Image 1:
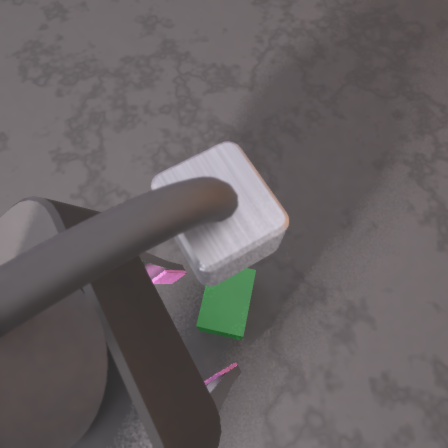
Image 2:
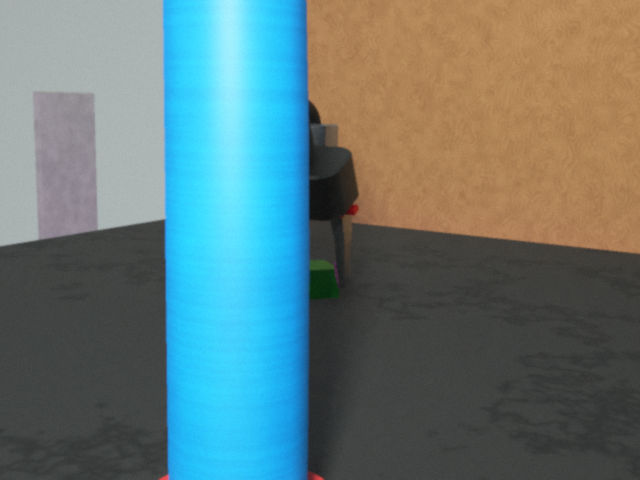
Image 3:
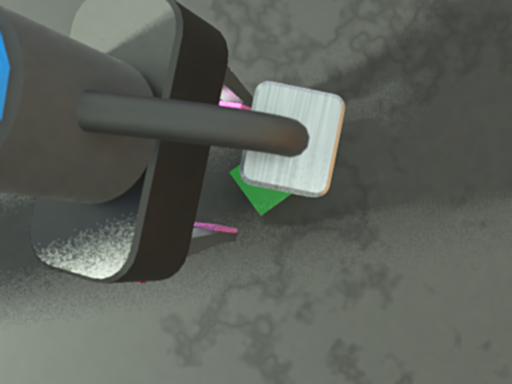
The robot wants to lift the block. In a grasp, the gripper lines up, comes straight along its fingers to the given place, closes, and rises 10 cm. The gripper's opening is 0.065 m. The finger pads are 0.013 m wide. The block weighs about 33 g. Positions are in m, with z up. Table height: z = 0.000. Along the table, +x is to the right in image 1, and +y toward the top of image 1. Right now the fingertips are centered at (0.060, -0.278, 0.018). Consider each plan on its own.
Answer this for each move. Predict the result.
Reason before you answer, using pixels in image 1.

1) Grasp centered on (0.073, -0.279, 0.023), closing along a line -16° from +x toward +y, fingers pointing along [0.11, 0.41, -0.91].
Open fingertips: (174, 306) and (272, 334)
Their height above the table: 0.023 m
Way in: clear.
The fingers overlap it by 0.008 m from their tips.
Width at the pads: 0.030 m
Once gripped, the pads press on it head-on.
Weight: about 33 g
Center of mass: (226, 301)
The pads can hold that.
Answer: It's held firmly, and lifts cleanly.

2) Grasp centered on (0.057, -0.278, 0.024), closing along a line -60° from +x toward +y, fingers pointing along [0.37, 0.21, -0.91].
Open fingertips: (174, 276) and (222, 366)
Their height above the table: 0.024 m
Way in: clear.
The fingers overlap it by 0.004 m from their tips.
They meet a corner or a slope.
That's too steep for friction to hold.
Answer: It slips out as the fingers close.

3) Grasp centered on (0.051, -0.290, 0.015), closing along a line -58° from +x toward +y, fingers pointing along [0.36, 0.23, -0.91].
Open fingertips: (164, 297) and (215, 386)
Their height above the table: 0.015 m
Way in: clear.
Between the pads: nothing. They close 0.003 m to the side of it.
Answer: The fingers miss it, and close on air.

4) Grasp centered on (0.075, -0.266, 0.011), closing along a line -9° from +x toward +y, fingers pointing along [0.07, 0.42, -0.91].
Open fingertips: (178, 295) and (272, 310)
Their height above the table: 0.011 m
Way in: clear.
The fingers overlap it by 0.022 m from their tips.
Width at the pads: 0.030 m
Once gripped, the pads press on it head-on.
Weight: about 33 g
Center of mass: (226, 301)
The pads can hold that.
Answer: It's held firmly, and lifts cleanly.

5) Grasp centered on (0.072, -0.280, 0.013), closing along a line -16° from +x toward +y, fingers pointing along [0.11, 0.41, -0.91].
Open fingertips: (175, 310) and (269, 337)
Their height above the table: 0.013 m
Way in: clear.
The fingers overlap it by 0.016 m from their tips.
Width at the pads: 0.030 m
Once gripped, the pads press on it head-on.
Weight: about 33 g
Center of mass: (226, 301)
The pads can hold that.
Answer: It's held firmly, and lifts cleanly.

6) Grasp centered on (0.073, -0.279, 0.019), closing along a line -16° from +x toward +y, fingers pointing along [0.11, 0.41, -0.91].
Open fingertips: (174, 308) and (271, 336)
Their height above the table: 0.019 m
Way in: clear.
The fingers overlap it by 0.011 m from their tips.
Width at the pads: 0.030 m
Once gripped, the pads press on it head-on.
Weight: about 33 g
Center of mass: (226, 301)
The pads can hold that.
Answer: It's held firmly, and lifts cleanly.

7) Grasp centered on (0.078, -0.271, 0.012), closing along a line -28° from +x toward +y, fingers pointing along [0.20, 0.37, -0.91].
Open fingertips: (189, 288) and (274, 334)
Their height above the table: 0.012 m
Way in: clear.
The fingers overlap it by 0.021 m from their tips.
Width at the pads: 0.035 m
Once gripped, the pads press on it about 5° from head-on.
Weight: about 33 g
Center of mass: (226, 301)
The pads can hold that.
Answer: It's held firmly, and lifts cleanly.

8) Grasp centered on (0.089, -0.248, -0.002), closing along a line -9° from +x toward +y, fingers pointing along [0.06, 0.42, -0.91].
Open fingertips: (201, 274) and (289, 288)
Their height above the table: -0.002 m
Way in: a finger hits the table at (292, 299).
Answer: A finger hits the table on the way in.
